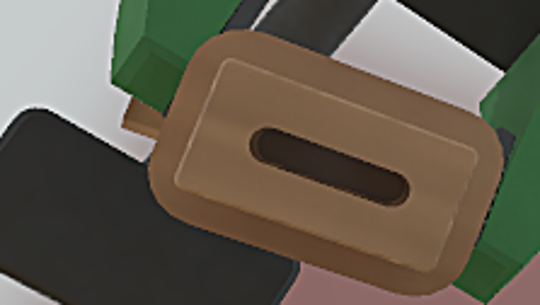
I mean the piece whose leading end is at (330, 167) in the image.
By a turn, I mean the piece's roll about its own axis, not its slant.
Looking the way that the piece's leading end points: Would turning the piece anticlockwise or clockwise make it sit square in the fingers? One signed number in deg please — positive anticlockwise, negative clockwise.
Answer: 12

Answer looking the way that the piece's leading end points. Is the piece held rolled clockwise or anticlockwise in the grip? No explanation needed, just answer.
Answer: Clockwise
